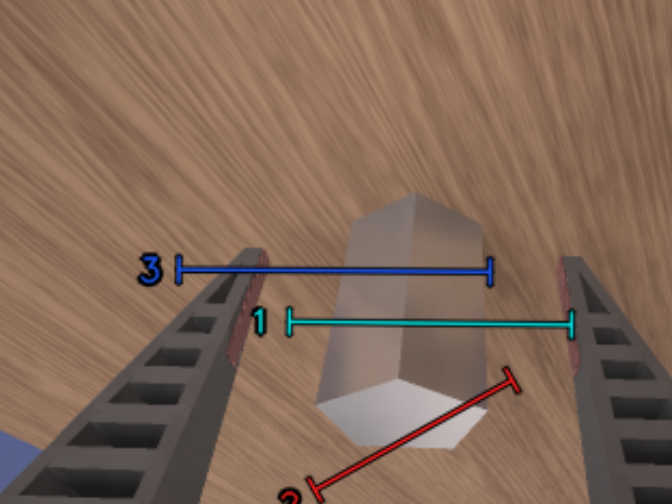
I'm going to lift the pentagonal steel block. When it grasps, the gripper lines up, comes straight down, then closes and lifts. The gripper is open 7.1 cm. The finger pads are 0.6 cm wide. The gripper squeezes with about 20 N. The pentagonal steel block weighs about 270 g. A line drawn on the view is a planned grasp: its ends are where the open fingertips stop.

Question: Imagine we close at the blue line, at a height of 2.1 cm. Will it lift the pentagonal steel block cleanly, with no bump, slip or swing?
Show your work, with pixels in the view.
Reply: Open fingertips: (178, 269) and (490, 271)
Way in: clear.
The fingers overlap it by 2.4 cm from their tips.
They meet a corner or a slope.
That's too steep for friction to hold.
Answer: No
